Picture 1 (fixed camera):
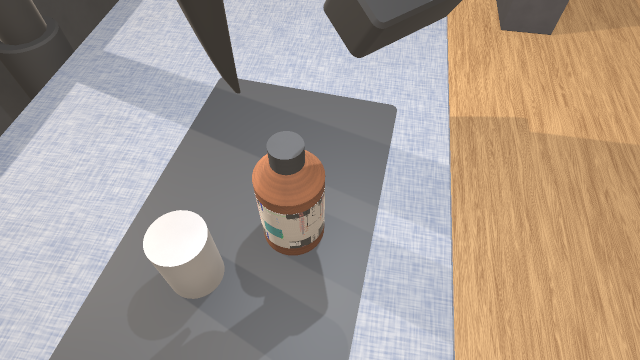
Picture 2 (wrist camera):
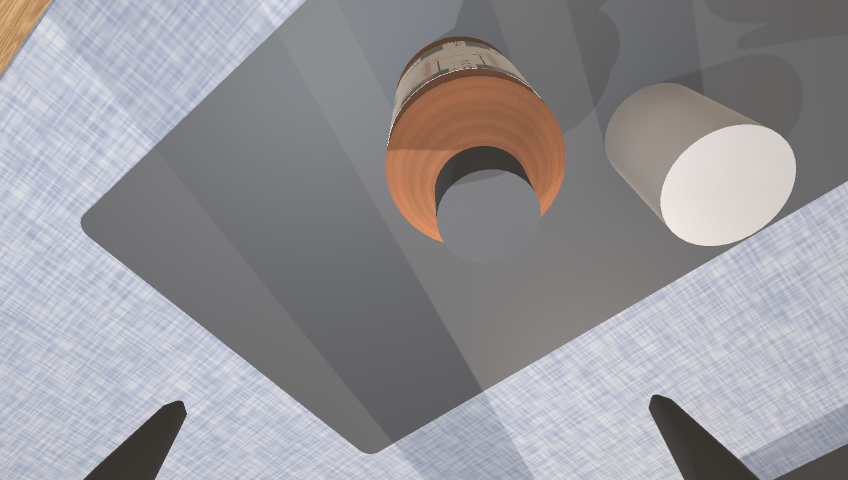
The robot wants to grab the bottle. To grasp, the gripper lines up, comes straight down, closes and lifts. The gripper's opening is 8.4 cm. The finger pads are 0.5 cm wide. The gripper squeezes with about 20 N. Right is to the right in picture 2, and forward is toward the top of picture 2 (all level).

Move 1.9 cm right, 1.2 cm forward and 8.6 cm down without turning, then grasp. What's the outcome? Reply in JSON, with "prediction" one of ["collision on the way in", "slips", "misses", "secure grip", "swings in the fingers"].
{"prediction": "secure grip"}

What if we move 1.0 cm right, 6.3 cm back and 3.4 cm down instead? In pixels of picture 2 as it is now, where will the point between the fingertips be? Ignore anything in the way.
[454, 471]

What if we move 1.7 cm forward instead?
[417, 331]

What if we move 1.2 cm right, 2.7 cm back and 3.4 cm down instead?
[464, 381]

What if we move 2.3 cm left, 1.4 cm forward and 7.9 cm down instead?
[342, 172]

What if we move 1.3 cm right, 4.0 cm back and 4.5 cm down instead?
[464, 390]

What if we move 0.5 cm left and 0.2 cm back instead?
[393, 415]

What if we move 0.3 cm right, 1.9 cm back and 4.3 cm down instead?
[429, 335]
